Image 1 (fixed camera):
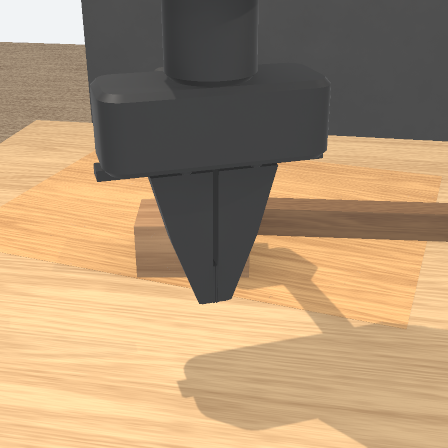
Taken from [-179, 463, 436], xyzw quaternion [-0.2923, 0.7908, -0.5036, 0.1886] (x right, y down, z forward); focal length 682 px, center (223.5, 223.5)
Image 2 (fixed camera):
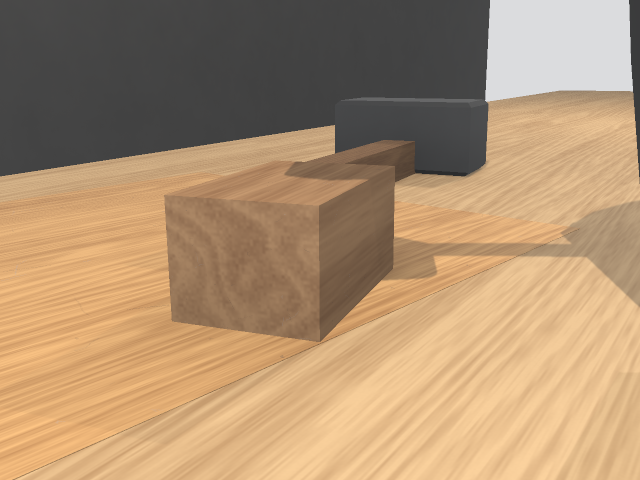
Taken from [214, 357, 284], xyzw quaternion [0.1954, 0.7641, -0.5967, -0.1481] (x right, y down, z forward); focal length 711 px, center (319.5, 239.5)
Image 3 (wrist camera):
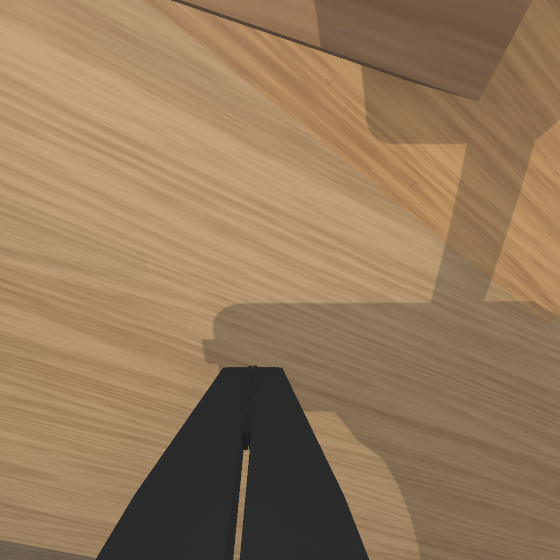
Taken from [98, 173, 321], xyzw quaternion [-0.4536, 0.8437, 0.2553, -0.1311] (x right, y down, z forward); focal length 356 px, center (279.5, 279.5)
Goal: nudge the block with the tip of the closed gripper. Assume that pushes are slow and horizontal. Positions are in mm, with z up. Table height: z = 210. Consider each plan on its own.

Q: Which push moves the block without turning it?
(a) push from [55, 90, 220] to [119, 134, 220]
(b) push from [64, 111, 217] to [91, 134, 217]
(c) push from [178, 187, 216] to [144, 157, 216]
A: (b)

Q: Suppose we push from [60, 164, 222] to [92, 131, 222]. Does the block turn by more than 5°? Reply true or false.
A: true

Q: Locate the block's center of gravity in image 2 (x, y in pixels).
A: [293, 236]

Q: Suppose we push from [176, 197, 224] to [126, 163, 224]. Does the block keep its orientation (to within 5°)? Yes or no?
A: Yes

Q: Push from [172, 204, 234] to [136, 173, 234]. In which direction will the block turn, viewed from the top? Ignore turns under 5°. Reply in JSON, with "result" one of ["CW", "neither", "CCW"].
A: {"result": "neither"}

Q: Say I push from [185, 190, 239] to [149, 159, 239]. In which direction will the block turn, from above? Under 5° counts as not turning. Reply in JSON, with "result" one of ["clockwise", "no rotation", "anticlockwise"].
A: {"result": "clockwise"}

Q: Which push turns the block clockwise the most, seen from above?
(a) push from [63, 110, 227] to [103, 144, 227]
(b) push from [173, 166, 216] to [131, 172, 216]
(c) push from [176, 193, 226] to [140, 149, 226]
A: (c)

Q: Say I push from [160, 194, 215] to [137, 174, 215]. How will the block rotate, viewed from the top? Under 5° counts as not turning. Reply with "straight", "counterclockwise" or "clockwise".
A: straight

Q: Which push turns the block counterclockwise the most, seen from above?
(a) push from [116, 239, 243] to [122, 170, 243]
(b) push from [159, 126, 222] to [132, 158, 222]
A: (b)
